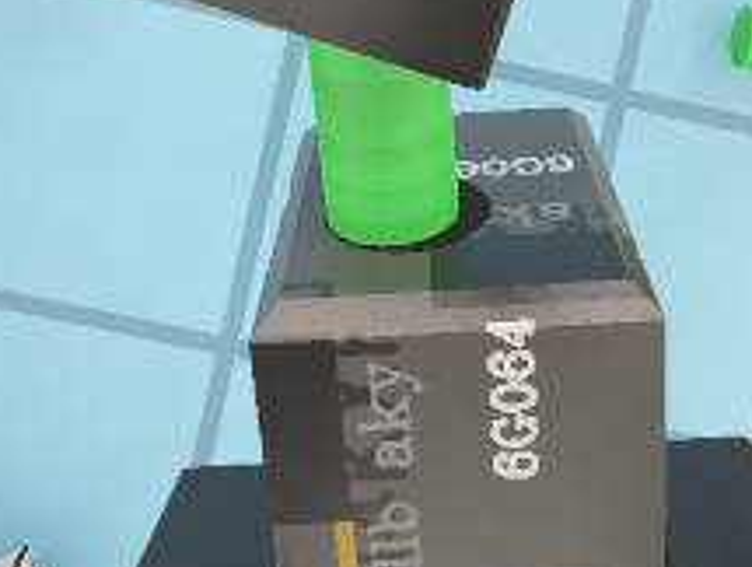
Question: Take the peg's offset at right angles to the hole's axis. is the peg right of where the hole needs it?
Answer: no
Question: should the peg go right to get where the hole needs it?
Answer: yes
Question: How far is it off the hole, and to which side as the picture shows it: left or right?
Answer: 1 mm to the left
